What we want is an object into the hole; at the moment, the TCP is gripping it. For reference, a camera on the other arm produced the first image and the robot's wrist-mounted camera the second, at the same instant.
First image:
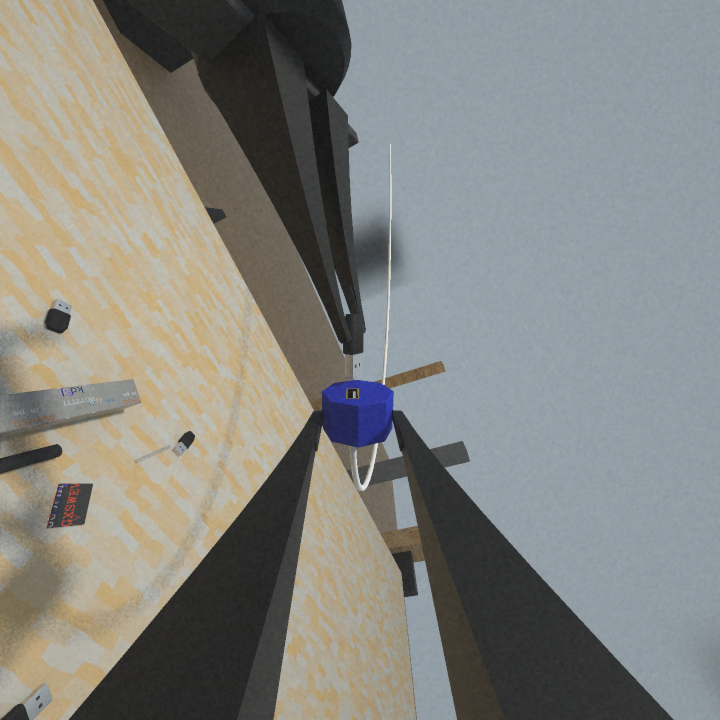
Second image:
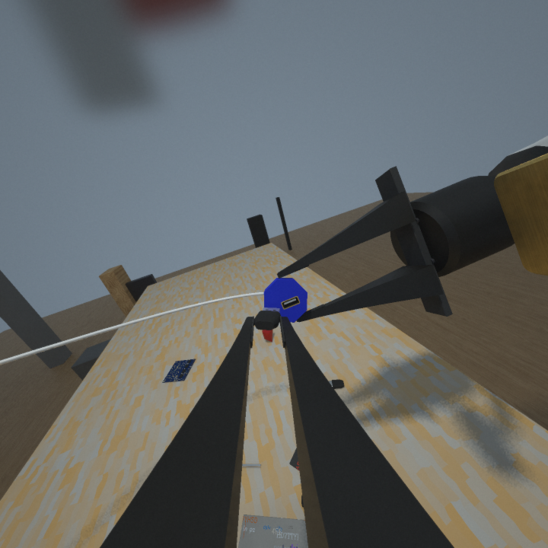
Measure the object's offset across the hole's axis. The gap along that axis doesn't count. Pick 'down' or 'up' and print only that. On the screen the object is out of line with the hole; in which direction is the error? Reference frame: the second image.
down
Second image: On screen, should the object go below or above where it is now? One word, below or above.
above
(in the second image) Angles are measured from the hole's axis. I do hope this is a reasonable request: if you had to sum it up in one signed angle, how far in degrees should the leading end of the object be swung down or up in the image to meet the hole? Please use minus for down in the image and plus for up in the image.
-3°
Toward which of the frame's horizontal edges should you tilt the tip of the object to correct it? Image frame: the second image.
Toward the bottom edge
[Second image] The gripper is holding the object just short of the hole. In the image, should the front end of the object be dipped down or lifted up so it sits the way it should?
down
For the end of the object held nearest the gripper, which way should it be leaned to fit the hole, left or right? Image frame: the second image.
right
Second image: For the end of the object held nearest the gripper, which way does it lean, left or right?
left
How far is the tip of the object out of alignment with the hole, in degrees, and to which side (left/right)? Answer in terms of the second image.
7 degrees, right
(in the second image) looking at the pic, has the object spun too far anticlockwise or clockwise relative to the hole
clockwise
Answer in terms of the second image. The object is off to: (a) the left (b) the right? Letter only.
a
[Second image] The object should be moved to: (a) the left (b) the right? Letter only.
b
